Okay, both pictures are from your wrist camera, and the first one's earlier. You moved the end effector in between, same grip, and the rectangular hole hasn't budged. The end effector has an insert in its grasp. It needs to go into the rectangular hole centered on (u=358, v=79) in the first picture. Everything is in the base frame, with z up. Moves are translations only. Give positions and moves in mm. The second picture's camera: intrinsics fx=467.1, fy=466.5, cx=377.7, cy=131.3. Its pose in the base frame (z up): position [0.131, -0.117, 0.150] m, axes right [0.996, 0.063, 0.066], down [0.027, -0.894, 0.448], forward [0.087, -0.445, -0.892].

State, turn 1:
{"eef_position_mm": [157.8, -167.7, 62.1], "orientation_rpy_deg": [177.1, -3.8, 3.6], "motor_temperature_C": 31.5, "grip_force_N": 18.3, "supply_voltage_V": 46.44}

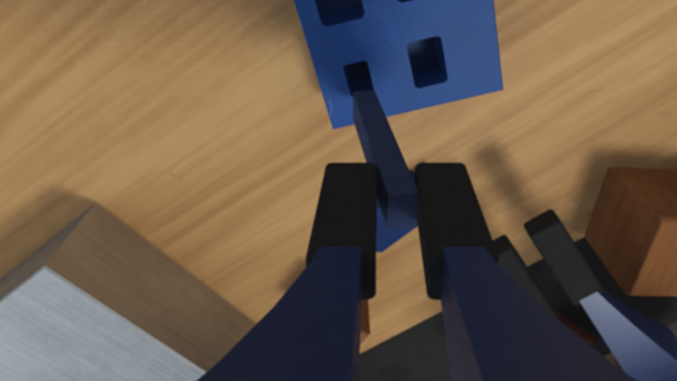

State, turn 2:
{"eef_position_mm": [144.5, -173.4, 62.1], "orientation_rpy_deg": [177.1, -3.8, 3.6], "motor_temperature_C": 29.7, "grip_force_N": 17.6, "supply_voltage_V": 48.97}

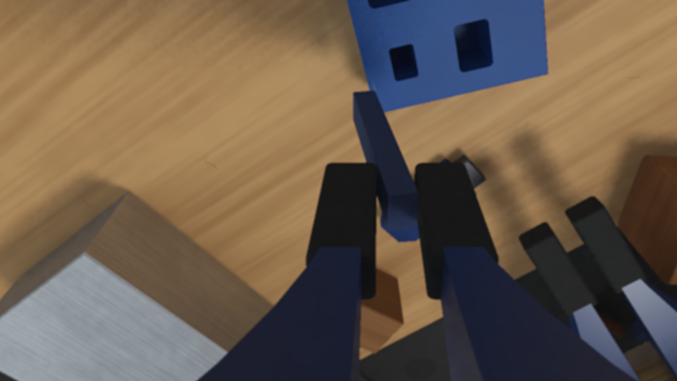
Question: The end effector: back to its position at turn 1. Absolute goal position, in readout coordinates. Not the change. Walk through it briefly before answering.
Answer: Now at [144.5, -173.4, 62.1]
Move by [13.3, 5.7, 0.0]
x: 144.5 + 13.3 = 157.8
y: -173.4 + 5.7 = -167.7
z: 62.1 + 0.0 = 62.1
Answer: [157.8, -167.7, 62.1]
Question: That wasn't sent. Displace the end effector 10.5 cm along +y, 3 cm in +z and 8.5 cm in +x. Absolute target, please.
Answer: [229.5, -68.4, 92.1]
